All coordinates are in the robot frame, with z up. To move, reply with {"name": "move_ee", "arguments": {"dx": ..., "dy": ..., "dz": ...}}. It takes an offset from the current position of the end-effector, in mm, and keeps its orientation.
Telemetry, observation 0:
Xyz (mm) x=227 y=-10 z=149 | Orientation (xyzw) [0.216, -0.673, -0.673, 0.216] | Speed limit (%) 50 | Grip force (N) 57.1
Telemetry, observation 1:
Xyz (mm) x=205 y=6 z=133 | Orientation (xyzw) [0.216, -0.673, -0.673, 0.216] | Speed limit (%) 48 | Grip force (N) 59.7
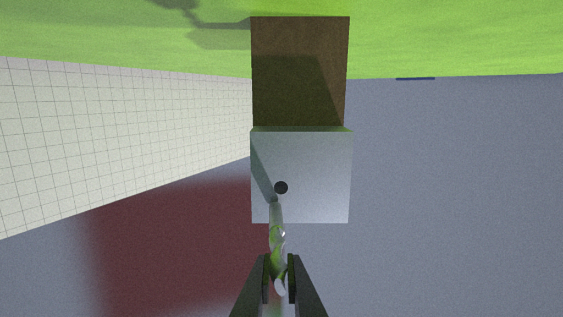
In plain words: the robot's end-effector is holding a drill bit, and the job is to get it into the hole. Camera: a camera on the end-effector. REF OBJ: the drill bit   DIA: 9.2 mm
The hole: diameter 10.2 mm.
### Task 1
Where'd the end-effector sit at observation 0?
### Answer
x=227 y=-10 z=149

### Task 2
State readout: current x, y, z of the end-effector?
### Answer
x=205 y=6 z=133
